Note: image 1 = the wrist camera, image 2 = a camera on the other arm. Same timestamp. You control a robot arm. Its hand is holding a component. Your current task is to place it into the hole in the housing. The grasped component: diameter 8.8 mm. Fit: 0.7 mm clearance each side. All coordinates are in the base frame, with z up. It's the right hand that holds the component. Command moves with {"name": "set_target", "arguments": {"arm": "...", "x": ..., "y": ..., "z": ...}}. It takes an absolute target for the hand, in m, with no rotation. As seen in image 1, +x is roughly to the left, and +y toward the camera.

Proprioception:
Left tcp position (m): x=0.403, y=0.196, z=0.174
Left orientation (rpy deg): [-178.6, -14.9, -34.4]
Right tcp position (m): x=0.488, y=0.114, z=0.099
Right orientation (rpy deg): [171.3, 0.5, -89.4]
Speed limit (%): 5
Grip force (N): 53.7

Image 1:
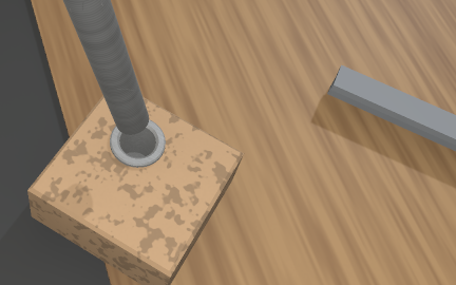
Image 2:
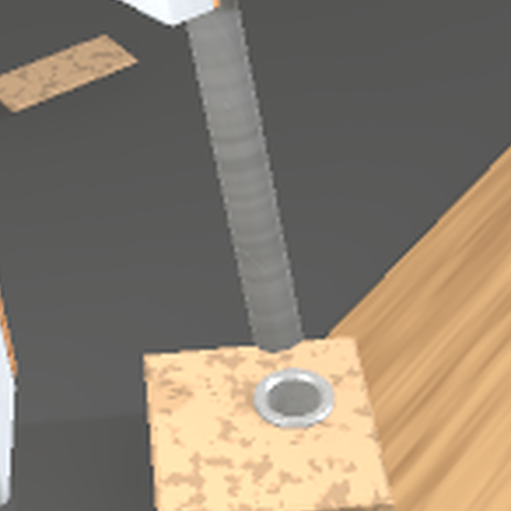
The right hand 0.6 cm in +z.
{"name": "set_target", "arguments": {"arm": "right", "x": 0.488, "y": 0.114, "z": 0.105}}
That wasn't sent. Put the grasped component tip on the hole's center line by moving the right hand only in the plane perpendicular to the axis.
{"name": "set_target", "arguments": {"arm": "right", "x": 0.486, "y": 0.112, "z": 0.099}}
